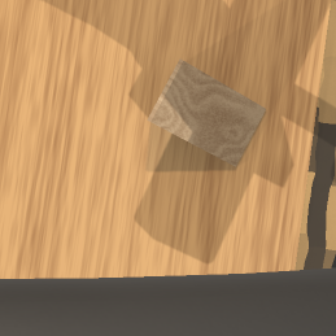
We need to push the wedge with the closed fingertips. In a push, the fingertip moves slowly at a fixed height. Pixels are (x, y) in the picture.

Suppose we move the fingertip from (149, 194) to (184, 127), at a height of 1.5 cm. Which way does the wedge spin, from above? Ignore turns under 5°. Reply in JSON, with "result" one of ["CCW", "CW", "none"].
{"result": "none"}
